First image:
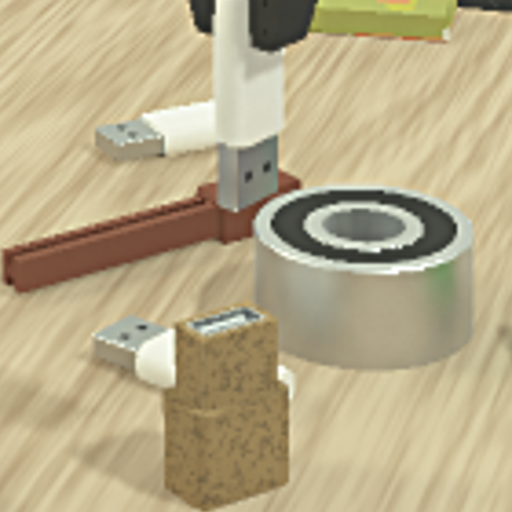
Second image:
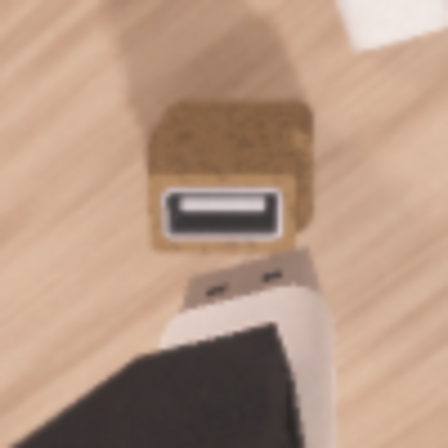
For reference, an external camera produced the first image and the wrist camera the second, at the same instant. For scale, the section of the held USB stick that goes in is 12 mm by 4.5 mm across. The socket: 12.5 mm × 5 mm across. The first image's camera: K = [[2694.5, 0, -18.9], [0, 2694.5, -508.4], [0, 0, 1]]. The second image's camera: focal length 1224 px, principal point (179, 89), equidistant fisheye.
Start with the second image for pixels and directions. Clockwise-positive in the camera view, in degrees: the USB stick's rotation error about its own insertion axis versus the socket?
-15.7°
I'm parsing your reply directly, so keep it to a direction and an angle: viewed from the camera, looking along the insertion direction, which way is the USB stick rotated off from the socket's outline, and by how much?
counterclockwise 15.7°
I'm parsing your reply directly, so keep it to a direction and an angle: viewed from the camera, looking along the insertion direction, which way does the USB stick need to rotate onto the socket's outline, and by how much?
clockwise 15.7°
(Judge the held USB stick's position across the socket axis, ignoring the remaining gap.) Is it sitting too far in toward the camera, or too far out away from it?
Too far in toward the camera
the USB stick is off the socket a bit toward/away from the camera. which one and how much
toward, 1 mm
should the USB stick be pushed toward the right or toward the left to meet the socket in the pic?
toward the left
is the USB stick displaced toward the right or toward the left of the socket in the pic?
toward the right
